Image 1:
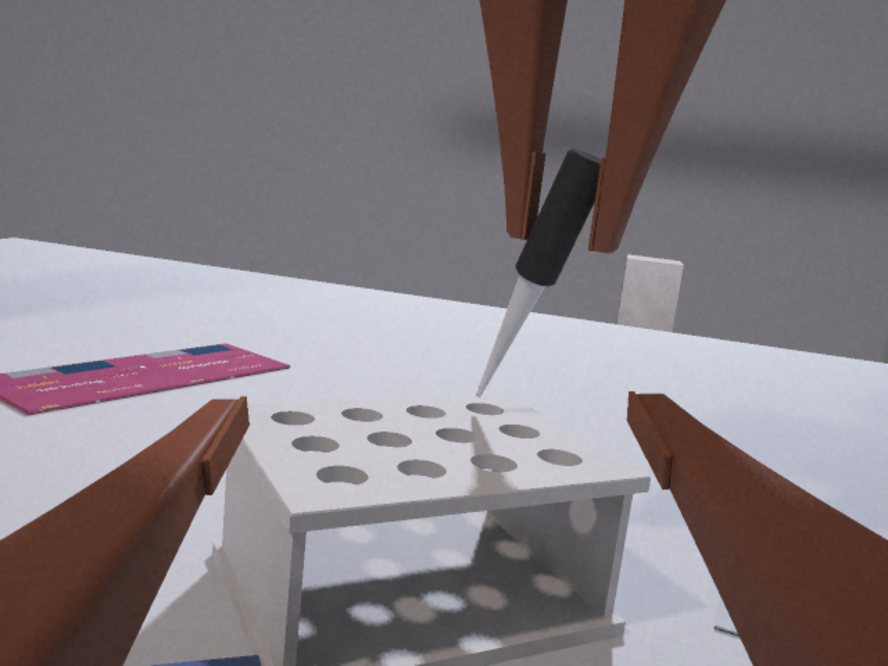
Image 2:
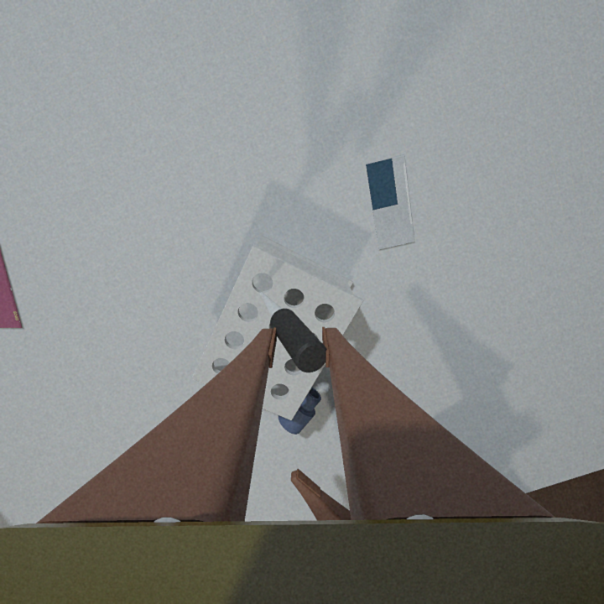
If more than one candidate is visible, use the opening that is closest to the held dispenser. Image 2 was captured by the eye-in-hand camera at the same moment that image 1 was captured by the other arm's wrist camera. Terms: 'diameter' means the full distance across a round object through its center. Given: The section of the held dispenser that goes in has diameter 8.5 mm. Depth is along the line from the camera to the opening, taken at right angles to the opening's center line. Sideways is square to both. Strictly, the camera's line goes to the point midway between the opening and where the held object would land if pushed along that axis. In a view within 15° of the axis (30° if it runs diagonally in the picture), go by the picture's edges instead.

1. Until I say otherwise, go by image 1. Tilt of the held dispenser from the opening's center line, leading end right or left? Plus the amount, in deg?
left, 16 deg

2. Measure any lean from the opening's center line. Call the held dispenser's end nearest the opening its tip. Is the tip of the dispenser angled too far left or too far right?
Too far left

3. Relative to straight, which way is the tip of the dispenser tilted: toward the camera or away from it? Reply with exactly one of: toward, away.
away

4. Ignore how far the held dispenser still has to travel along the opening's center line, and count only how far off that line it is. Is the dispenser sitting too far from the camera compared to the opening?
No

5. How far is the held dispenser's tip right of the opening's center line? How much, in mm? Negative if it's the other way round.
-2.7

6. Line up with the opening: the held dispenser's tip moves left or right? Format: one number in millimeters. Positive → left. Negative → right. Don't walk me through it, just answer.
-2.7

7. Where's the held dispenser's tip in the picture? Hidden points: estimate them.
(478, 396)

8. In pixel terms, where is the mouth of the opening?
(484, 408)

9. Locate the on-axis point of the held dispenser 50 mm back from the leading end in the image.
(543, 257)

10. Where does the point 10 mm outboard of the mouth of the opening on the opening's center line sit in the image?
(488, 379)

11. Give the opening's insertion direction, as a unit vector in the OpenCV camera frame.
[-0.11, 0.97, 0.21]

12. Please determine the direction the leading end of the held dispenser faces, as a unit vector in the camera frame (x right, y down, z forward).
[-0.36, 0.84, 0.40]

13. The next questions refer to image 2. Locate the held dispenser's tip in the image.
(261, 293)

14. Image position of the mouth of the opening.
(262, 283)

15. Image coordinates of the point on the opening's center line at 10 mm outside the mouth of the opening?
(260, 287)

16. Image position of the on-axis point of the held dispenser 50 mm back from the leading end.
(287, 325)

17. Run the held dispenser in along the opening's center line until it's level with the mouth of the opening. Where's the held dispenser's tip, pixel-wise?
(262, 290)

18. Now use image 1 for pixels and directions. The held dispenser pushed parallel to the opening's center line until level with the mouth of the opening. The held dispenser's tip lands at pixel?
(476, 411)
